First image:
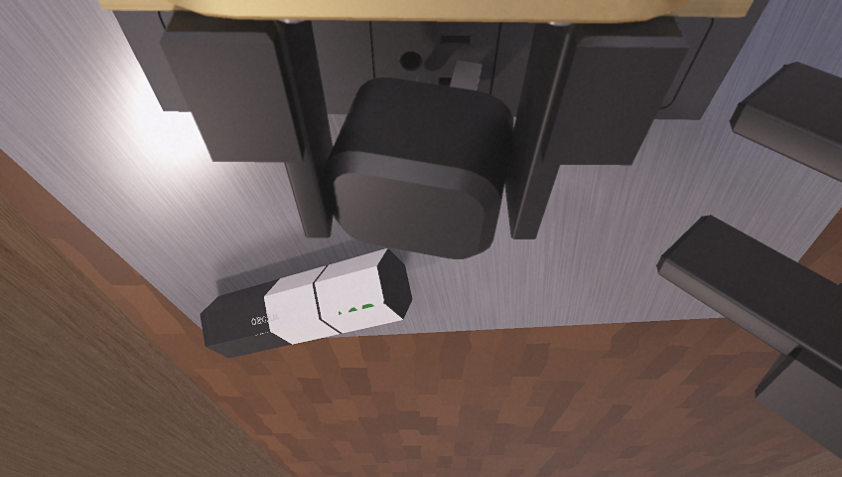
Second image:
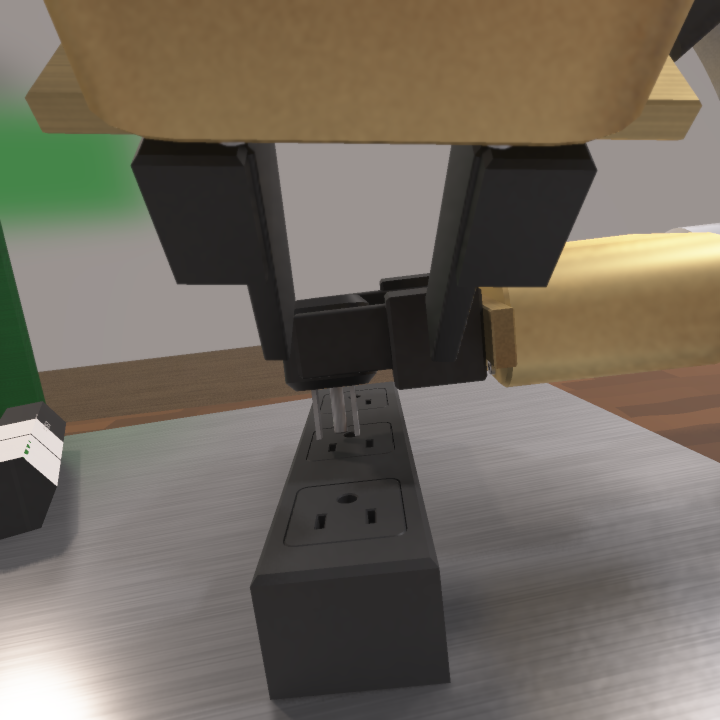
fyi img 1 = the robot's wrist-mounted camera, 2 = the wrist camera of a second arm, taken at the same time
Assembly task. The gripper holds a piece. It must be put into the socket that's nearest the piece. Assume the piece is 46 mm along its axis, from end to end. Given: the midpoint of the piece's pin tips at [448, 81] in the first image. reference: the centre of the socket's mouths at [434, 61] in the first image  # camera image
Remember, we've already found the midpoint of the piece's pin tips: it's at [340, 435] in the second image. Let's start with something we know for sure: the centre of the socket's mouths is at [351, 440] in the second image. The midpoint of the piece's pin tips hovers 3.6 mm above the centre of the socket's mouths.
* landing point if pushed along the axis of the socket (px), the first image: [447, 72]
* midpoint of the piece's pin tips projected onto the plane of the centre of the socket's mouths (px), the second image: [341, 444]
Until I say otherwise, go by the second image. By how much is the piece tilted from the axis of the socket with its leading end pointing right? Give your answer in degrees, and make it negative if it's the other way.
-1.1
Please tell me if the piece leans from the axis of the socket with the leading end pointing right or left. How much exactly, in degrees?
left, 1.1°
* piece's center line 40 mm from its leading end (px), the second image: [327, 319]
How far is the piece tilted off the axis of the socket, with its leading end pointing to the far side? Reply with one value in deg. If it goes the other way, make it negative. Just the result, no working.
-11.5
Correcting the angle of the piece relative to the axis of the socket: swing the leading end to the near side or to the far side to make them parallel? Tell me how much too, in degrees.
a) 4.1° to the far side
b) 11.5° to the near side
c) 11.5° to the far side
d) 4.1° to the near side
c
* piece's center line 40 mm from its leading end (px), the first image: [414, 197]
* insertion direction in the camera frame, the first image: [0.01, -0.82, 0.57]
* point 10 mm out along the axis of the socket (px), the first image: [434, 86]
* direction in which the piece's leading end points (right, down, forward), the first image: [0.21, -0.80, 0.56]
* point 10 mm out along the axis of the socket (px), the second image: [347, 413]
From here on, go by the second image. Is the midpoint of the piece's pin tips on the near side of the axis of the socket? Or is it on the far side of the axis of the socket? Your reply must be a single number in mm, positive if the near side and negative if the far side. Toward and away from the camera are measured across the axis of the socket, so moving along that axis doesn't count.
+3.4
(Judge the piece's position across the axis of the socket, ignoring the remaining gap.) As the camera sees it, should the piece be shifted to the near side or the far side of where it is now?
the far side
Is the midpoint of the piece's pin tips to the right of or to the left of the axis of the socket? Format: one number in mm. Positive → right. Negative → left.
-3.7
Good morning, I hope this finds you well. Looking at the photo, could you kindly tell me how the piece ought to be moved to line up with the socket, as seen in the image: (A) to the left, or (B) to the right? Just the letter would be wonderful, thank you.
B
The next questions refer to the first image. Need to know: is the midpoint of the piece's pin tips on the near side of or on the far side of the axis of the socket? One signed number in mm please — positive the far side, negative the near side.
+3.6
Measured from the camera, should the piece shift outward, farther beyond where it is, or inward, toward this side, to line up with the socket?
Inward
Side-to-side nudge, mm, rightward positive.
-3.5 mm
